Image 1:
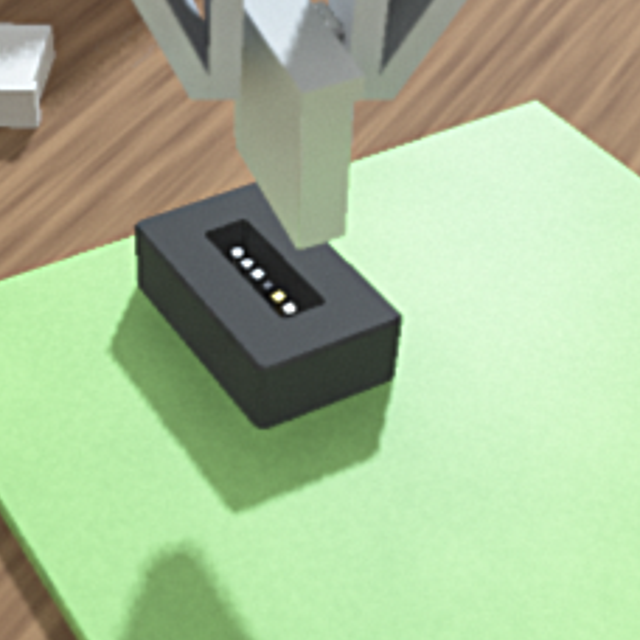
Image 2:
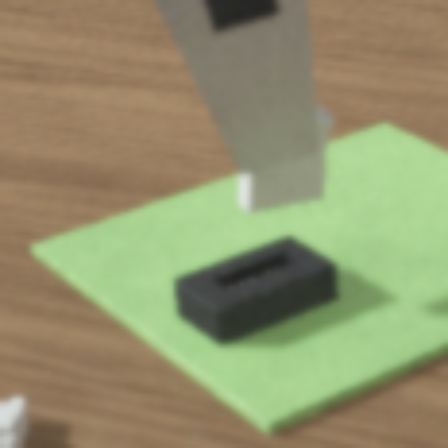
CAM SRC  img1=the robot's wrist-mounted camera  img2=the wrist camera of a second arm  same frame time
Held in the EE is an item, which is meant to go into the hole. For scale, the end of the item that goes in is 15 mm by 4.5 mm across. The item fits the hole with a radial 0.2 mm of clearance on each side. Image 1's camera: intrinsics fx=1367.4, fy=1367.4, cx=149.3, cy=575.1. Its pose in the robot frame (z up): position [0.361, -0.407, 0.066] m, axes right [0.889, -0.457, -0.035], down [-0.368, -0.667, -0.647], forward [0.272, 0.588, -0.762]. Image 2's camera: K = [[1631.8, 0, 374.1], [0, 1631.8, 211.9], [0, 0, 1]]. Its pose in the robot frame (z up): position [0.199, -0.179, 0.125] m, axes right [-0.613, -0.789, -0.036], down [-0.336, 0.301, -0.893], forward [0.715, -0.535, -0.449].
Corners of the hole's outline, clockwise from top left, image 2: (211, 279), (282, 251), (298, 261), (226, 289)
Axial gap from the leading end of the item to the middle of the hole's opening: 12.3 mm
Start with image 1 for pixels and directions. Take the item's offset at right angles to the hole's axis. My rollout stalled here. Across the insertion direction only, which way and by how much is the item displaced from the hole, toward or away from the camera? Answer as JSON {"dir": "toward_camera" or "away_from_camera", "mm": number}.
{"dir": "toward_camera", "mm": 5.6}
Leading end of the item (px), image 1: (288, 191)
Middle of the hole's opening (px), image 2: (255, 270)
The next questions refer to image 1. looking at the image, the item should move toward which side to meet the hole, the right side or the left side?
the left side
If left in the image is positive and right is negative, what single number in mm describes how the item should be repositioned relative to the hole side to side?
+2.0 mm
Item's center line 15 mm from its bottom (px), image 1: (291, 36)
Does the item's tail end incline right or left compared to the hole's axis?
Left
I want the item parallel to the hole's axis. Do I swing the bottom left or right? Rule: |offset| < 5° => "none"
none
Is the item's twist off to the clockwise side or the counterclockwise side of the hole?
clockwise
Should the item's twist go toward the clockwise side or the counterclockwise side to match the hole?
counterclockwise
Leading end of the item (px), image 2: (281, 201)
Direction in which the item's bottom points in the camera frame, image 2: [-0.06, 0.88, 0.46]
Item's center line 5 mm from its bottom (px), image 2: (283, 176)
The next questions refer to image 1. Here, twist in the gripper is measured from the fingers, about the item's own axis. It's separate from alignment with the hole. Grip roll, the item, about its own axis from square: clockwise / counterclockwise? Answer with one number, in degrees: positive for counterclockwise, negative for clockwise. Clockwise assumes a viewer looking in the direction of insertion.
19
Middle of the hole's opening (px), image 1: (263, 266)
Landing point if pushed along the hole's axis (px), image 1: (283, 304)
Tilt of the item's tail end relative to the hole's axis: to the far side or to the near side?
Near side
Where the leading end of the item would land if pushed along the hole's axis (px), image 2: (286, 262)
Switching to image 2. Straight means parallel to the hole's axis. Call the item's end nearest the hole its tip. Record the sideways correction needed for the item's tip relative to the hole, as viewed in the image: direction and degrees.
Right, 6°
